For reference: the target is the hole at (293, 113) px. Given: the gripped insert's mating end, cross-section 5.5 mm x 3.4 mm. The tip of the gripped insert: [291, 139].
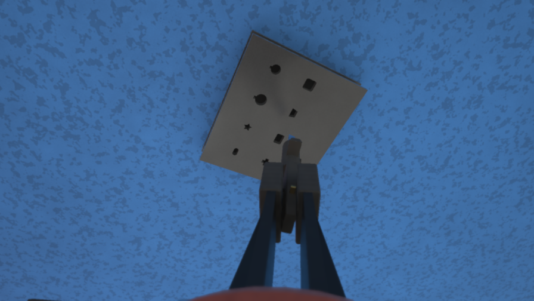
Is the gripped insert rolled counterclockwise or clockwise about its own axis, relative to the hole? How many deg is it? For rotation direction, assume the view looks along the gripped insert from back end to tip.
Hard to tell from this view: probably between 2° clockwise and 27° counterclockwise. I'd look again from closer, or from another side.
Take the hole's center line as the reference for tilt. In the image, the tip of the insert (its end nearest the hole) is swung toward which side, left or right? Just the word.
right
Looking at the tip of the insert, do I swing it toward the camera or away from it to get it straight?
Toward
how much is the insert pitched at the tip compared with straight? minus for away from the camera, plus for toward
-8°
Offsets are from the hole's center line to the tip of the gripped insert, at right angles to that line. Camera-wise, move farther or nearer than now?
Nearer
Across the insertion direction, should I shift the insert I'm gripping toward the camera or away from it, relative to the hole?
I should shift it toward the camera.
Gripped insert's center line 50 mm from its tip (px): [289, 192]
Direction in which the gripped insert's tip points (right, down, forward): [0.09, -0.45, 0.89]
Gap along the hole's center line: 17 mm
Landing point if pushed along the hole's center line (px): [286, 124]
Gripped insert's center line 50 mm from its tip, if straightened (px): [309, 201]
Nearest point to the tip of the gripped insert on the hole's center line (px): [298, 127]
